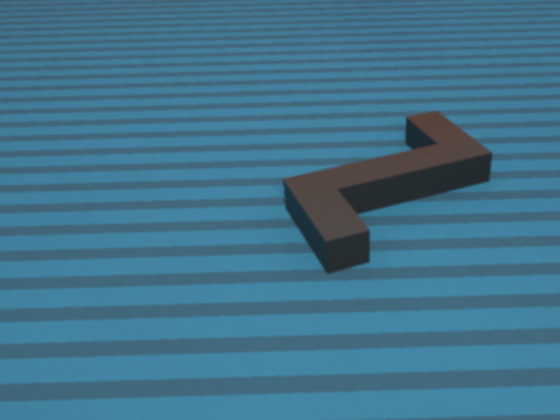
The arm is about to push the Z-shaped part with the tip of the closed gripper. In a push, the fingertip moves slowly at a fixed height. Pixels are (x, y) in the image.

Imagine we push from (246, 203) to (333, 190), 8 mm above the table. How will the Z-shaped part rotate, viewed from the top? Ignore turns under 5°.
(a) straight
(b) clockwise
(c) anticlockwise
a

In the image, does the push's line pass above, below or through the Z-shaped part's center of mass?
Through it

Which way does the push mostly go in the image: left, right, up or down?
right
